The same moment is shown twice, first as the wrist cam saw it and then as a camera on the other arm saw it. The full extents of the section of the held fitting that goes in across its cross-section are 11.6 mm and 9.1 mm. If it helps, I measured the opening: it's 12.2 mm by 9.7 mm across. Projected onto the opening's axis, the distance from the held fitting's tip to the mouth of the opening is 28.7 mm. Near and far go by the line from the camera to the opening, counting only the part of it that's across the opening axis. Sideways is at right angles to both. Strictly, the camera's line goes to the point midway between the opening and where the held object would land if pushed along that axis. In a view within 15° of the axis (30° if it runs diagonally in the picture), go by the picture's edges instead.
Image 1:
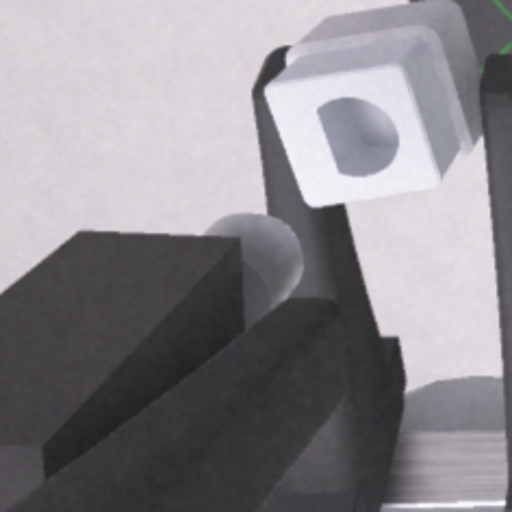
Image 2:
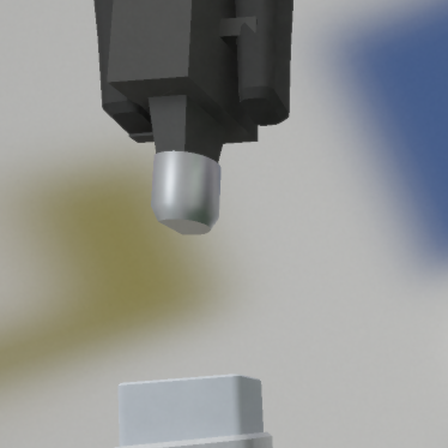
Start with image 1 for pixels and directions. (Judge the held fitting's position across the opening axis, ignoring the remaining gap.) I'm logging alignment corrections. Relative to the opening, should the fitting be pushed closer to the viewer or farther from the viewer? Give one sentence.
It should be pushed closer to the viewer.
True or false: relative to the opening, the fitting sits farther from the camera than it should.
True
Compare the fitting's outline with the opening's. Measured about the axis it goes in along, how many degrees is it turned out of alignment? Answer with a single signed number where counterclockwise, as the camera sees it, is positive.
-15 degrees
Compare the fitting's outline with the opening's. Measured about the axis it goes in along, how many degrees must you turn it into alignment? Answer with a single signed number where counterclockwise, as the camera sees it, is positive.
+15 degrees
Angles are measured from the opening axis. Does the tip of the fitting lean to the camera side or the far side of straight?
It leans to the far side, by 5°.
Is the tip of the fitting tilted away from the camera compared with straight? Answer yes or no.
yes
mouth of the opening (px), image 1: (353, 137)
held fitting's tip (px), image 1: (259, 249)
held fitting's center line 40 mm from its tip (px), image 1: (74, 454)
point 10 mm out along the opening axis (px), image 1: (326, 170)
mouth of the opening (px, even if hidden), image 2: (195, 380)
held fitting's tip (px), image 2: (183, 227)
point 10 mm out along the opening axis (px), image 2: (193, 326)
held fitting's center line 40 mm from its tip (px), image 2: (193, 34)
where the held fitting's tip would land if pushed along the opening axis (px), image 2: (189, 381)
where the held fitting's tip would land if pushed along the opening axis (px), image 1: (348, 141)
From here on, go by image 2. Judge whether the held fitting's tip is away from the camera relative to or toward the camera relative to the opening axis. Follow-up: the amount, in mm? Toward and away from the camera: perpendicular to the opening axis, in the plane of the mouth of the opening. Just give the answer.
toward, 0.2 mm
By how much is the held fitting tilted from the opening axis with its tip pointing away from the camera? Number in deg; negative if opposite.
-3
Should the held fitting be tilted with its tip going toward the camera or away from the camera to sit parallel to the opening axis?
away
